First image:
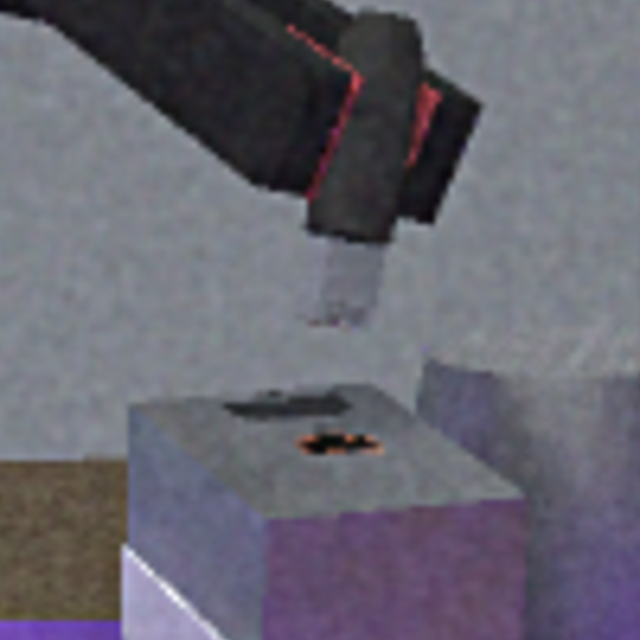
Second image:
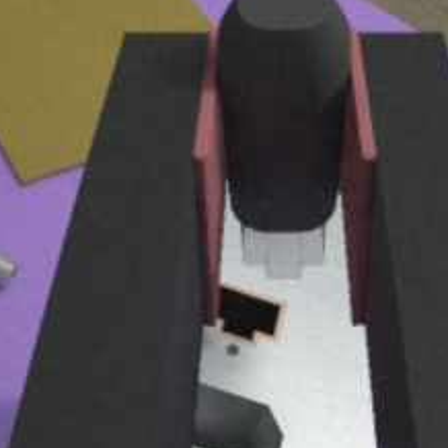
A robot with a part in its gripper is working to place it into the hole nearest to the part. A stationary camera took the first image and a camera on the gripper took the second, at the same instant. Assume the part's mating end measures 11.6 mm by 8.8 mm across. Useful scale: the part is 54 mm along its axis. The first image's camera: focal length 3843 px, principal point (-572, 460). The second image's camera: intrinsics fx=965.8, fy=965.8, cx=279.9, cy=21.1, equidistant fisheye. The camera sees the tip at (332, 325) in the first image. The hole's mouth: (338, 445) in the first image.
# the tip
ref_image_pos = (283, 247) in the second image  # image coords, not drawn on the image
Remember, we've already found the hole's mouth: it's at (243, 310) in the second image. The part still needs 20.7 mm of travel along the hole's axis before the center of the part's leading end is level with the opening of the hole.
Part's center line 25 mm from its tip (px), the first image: (357, 181)
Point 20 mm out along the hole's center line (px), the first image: (342, 333)
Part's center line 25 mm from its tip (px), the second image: (283, 153)
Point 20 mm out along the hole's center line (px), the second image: (279, 235)
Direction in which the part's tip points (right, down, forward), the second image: [0.00, 0.67, 0.75]
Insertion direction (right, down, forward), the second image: [-0.30, 0.77, 0.57]
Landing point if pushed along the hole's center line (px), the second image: (244, 324)
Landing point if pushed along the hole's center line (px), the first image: (328, 440)

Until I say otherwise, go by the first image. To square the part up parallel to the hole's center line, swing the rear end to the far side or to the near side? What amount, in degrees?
19.4° to the near side

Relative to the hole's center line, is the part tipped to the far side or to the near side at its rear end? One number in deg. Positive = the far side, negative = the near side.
19.4

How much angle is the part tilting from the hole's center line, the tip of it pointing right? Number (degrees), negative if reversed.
-7.9

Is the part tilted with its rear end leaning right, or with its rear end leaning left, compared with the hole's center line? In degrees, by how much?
7.9° right

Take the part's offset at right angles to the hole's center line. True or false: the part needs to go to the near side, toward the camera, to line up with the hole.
True

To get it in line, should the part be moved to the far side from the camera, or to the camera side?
To the camera side, 2 mm.

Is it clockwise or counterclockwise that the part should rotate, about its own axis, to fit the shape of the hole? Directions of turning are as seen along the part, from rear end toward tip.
Clockwise

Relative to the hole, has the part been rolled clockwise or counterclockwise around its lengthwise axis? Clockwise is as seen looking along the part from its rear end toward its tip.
Counterclockwise

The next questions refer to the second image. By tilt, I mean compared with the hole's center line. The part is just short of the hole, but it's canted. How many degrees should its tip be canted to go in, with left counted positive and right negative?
+12.1°

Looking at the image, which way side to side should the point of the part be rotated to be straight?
Left

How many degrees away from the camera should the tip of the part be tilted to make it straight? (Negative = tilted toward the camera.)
-17.1°

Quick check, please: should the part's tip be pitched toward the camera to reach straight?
Yes
